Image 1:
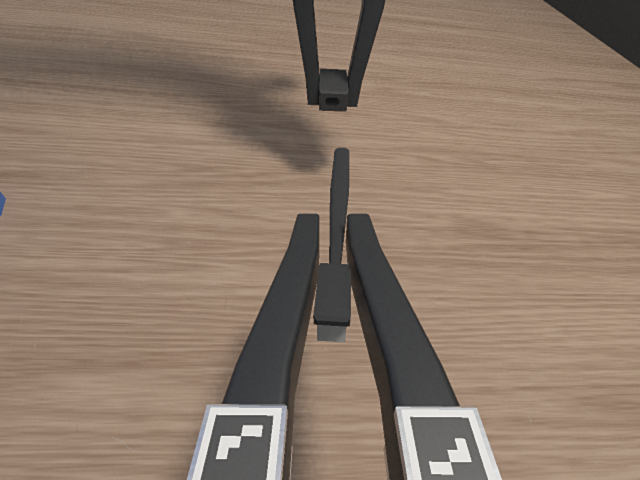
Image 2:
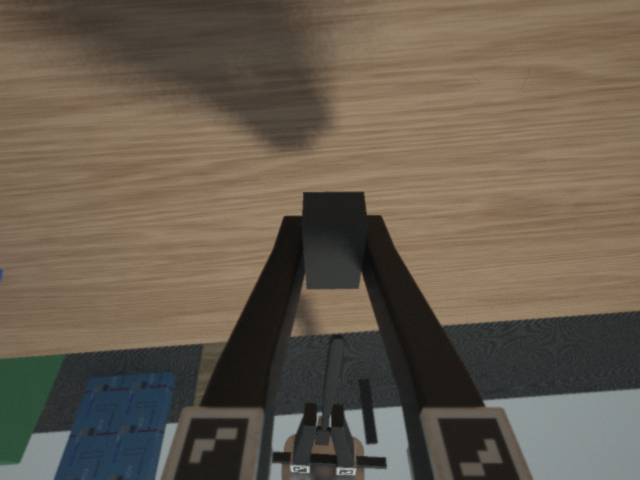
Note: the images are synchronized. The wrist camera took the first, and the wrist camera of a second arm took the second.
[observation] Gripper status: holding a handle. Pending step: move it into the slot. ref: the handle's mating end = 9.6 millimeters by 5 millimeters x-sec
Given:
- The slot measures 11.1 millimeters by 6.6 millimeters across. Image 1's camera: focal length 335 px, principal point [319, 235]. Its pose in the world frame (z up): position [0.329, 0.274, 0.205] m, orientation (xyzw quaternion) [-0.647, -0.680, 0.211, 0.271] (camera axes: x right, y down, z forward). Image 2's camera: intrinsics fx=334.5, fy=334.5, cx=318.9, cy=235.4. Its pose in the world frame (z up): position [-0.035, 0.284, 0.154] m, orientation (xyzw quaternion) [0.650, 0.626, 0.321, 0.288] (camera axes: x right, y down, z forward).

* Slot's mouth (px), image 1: [332, 101]
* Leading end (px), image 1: [342, 149]
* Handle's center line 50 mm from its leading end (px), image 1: [339, 185]
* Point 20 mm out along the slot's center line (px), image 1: [332, 115]
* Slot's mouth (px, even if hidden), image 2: [330, 276]
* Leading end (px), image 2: [338, 336]
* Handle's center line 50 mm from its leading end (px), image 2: [330, 384]
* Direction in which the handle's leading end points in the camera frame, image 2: [0.06, -0.80, -0.59]
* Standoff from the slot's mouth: 63 mm
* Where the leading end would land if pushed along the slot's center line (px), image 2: [342, 275]
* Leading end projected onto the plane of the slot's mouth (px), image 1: [339, 102]
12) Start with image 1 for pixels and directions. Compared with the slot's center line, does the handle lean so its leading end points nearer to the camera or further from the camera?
Further
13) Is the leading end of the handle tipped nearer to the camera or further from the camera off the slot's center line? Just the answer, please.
Further
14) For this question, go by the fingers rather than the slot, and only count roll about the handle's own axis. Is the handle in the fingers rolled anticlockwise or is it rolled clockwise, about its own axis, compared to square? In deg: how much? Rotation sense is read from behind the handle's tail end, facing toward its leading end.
0 degrees
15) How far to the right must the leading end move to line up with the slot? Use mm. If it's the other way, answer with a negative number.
-5
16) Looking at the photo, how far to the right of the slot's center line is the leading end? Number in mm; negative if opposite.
5
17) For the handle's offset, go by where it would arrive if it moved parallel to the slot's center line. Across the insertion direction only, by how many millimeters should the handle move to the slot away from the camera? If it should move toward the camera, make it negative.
-1 mm
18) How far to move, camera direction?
1 mm toward the camera.
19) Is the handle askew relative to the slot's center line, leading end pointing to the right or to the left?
Right
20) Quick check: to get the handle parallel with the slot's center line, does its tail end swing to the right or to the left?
Right
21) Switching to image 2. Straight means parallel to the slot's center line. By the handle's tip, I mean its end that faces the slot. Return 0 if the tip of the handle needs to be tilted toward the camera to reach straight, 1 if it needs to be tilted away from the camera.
0
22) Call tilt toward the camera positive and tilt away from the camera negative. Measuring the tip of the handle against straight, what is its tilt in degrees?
-13°
